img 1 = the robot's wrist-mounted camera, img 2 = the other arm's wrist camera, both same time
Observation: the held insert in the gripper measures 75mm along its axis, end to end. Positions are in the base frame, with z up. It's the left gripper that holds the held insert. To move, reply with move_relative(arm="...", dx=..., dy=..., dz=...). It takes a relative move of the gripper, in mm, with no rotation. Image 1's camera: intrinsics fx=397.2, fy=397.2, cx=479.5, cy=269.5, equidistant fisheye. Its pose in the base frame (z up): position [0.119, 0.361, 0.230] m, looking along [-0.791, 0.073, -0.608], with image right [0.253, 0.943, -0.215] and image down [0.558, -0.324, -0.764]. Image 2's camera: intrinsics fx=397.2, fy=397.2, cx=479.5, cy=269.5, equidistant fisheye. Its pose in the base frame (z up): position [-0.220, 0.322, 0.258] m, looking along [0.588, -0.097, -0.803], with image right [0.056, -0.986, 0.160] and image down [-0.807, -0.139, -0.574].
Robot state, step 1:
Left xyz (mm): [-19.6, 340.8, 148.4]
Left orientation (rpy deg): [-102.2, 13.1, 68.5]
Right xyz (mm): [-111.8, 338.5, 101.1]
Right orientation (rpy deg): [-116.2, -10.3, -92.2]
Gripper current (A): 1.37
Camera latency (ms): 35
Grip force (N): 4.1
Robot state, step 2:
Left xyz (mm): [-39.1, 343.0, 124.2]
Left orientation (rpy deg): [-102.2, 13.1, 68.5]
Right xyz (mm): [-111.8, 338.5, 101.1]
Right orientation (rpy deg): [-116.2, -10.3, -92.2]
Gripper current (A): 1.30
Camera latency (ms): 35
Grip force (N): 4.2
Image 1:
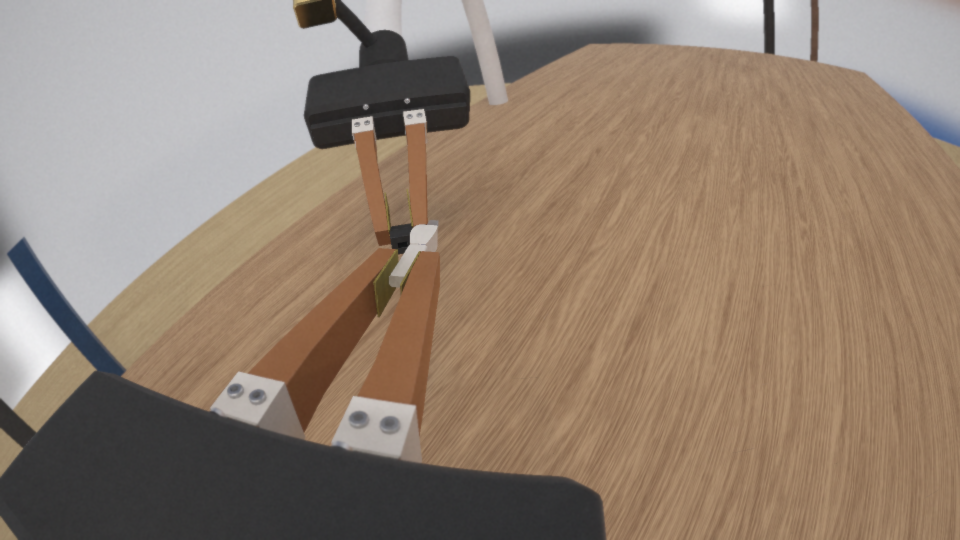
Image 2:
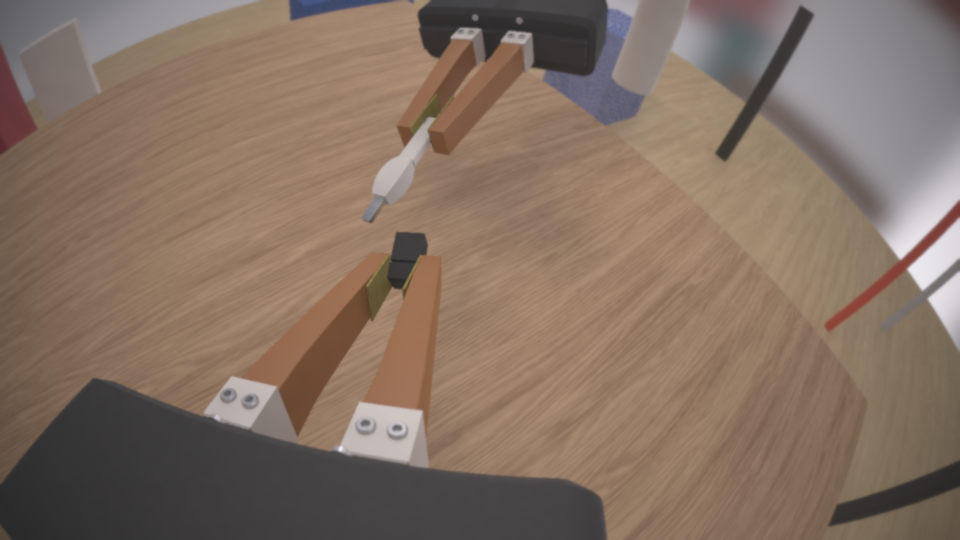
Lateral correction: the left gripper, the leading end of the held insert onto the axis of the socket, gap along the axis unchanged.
move_relative(arm="left", dx=1.6, dy=-23.3, dz=-7.7)
